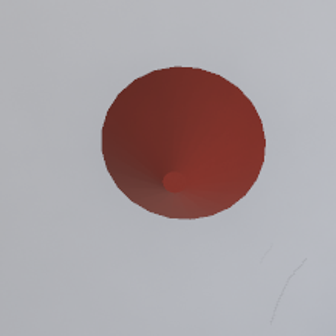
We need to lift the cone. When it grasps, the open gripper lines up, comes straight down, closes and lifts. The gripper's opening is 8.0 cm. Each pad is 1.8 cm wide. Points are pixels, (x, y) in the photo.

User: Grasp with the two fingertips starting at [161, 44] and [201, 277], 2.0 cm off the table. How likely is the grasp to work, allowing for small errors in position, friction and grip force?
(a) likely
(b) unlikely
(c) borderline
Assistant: b
